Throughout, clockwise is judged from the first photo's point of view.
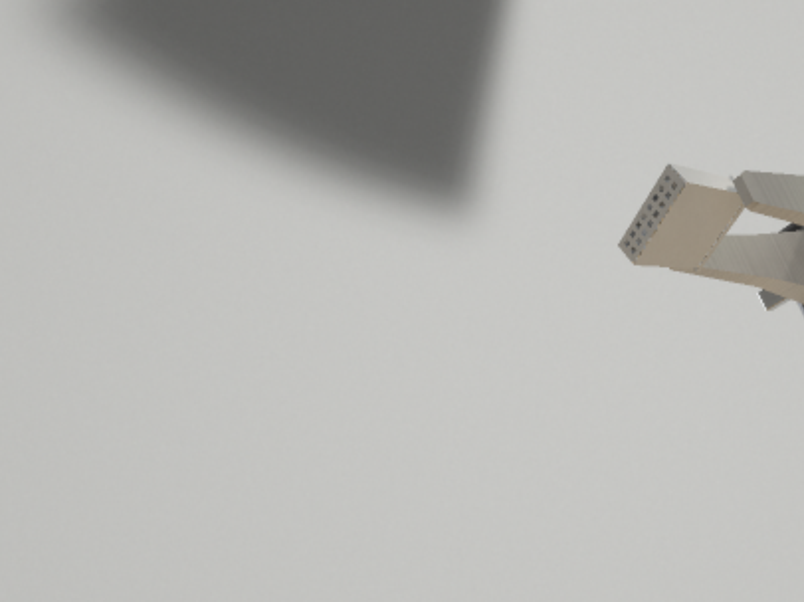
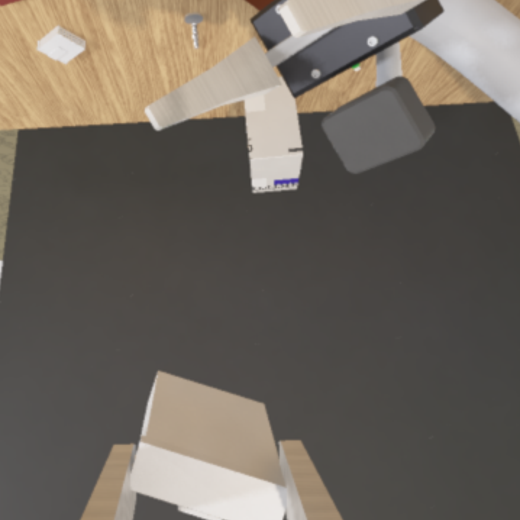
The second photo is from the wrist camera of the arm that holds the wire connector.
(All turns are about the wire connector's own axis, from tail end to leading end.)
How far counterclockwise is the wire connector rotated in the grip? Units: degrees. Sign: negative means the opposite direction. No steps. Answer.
19

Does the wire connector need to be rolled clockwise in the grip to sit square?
Yes
